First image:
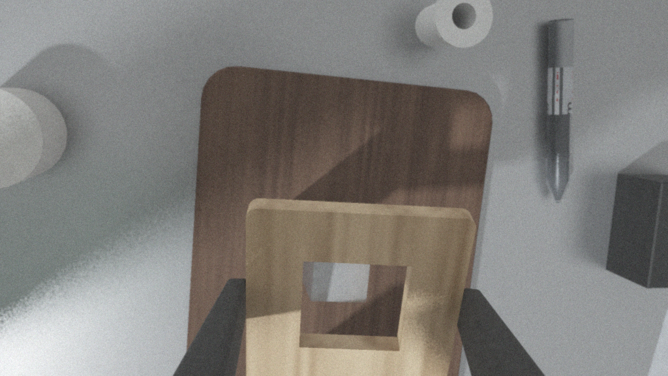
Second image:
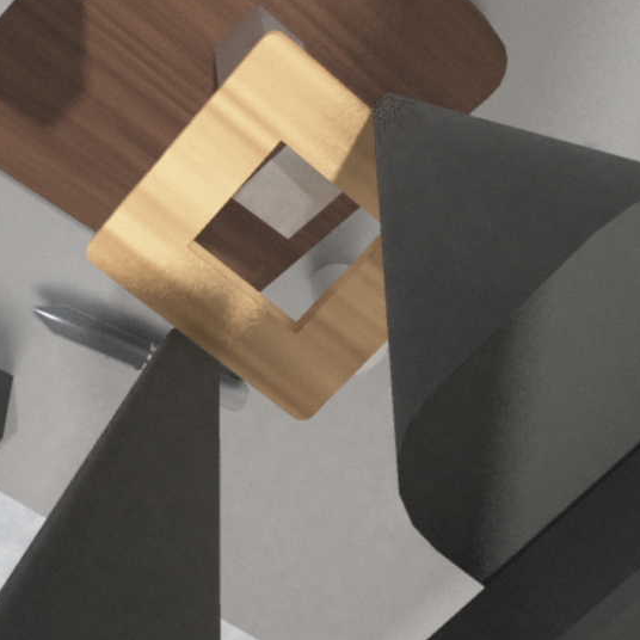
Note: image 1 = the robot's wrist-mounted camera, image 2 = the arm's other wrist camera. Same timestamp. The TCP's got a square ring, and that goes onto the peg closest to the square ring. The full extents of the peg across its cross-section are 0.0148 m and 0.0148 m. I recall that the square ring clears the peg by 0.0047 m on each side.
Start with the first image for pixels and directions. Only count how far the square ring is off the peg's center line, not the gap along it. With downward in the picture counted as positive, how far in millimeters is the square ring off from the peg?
+1.3 mm

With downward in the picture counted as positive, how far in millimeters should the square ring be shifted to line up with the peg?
-1.3 mm

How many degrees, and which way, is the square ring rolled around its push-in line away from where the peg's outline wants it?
3.5° counterclockwise.

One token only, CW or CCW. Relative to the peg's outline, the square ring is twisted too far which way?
CCW

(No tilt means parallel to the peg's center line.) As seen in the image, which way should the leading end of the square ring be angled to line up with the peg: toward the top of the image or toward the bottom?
bottom

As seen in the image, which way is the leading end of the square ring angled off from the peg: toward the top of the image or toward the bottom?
top

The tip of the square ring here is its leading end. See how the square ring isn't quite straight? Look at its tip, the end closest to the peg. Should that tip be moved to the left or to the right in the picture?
Left

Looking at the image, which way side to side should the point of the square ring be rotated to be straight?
Left
